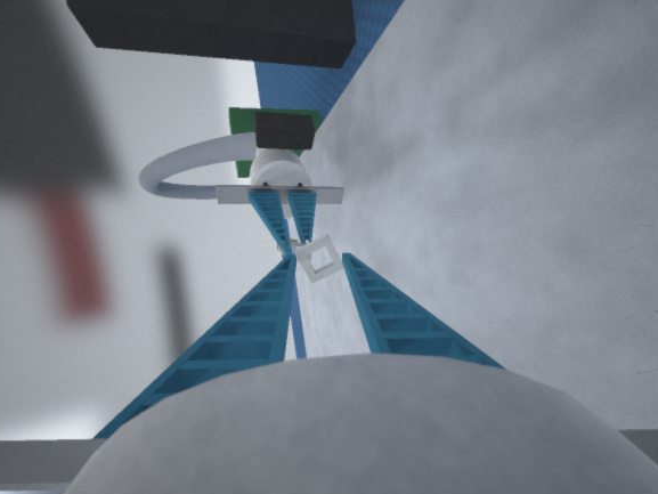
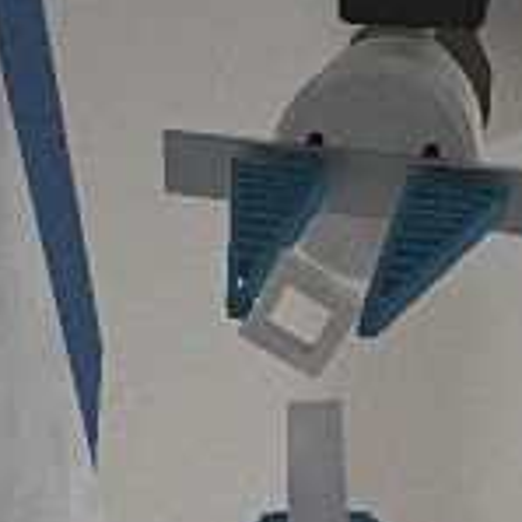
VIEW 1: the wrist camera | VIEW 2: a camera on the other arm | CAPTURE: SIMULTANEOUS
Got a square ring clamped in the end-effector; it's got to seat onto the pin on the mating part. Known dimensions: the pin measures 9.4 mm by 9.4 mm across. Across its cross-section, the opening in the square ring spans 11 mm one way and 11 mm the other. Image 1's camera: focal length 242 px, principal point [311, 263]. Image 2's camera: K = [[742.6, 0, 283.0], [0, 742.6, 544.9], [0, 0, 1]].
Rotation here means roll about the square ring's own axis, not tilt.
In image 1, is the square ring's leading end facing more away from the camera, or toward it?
away
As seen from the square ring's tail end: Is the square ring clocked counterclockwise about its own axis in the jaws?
yes
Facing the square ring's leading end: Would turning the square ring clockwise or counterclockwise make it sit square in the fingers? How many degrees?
26.4° counterclockwise
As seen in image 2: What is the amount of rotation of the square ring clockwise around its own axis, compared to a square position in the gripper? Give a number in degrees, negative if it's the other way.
26.4
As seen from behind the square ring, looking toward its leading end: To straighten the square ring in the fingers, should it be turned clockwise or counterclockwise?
clockwise
